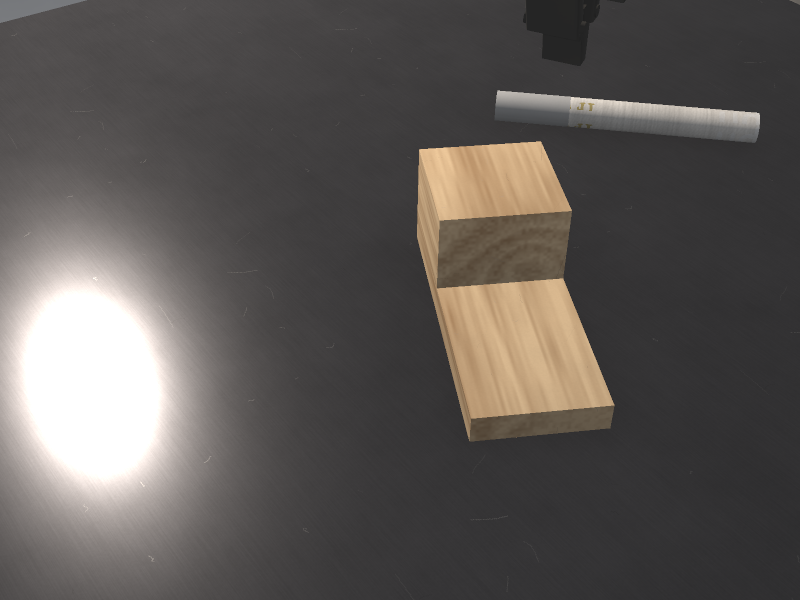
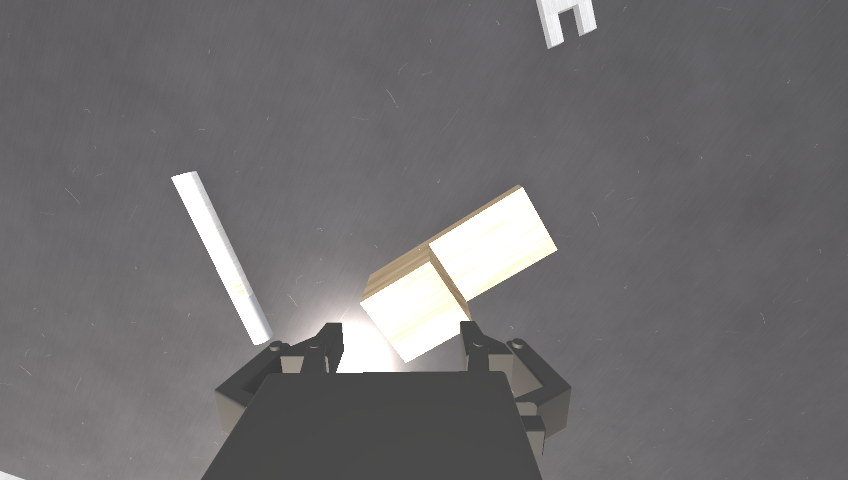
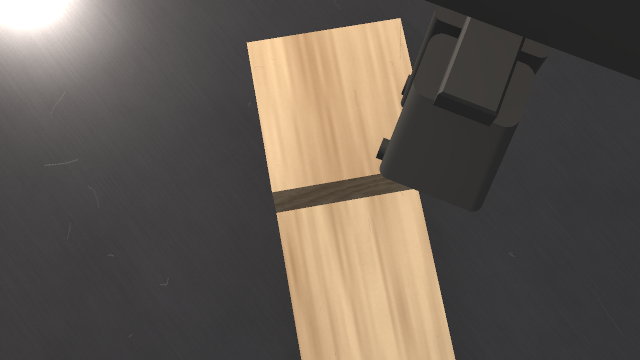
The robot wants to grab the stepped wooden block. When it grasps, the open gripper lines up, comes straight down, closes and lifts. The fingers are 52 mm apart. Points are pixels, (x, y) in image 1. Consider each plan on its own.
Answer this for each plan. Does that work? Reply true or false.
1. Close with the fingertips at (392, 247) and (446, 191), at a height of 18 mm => false
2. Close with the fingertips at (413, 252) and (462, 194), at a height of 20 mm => false
